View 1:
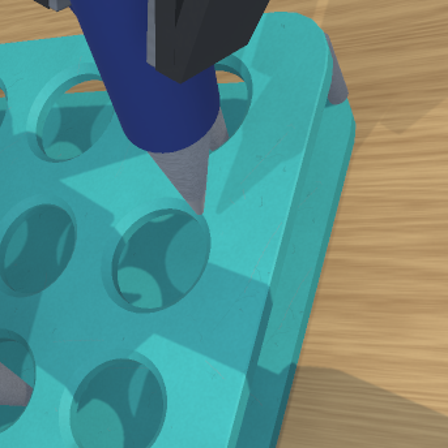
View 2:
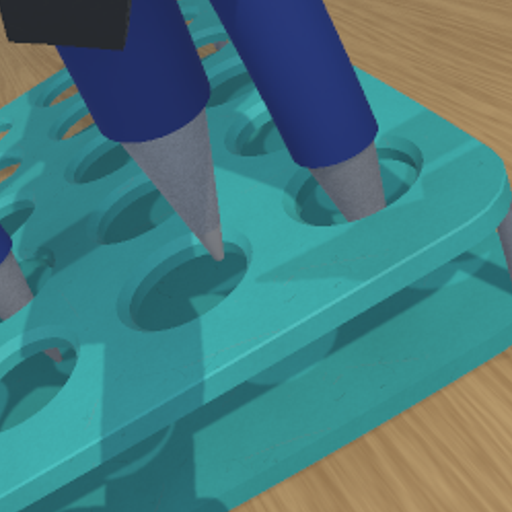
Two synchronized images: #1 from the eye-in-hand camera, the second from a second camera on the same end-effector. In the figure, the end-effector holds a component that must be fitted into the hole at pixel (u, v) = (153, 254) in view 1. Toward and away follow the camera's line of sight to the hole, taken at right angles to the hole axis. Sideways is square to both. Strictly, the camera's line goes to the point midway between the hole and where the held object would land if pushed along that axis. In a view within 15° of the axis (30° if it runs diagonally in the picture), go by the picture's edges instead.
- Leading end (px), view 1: [199, 211]
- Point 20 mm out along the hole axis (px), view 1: [110, 216]
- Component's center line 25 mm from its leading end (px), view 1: [178, 139]
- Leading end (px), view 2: [219, 256]
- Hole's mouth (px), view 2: [182, 276]
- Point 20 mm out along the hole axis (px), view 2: [130, 195]
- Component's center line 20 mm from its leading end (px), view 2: [182, 171]
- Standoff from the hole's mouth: 8.0 mm
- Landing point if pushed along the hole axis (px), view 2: [238, 290]
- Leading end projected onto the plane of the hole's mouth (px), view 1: [213, 227]

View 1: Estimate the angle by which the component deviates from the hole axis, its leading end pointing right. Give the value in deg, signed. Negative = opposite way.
-12

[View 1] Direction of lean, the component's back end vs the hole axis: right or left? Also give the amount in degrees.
12° right

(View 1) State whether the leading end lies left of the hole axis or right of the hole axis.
Right

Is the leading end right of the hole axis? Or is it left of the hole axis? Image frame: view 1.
Right
